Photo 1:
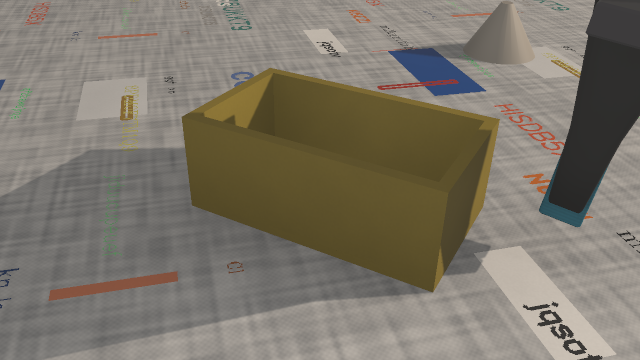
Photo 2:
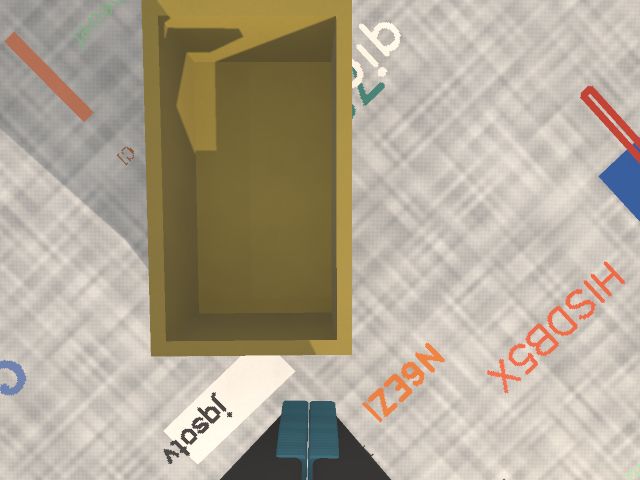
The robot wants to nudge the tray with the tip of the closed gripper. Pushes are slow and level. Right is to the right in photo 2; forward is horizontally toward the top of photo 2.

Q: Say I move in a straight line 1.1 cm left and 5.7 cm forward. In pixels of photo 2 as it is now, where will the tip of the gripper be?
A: (273, 236)

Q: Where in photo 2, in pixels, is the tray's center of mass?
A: (259, 187)

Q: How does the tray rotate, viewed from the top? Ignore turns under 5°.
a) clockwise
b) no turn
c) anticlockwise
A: b

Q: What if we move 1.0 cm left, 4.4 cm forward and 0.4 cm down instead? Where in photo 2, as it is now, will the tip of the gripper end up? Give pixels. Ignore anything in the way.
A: (278, 276)

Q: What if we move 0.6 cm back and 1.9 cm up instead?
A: (307, 474)
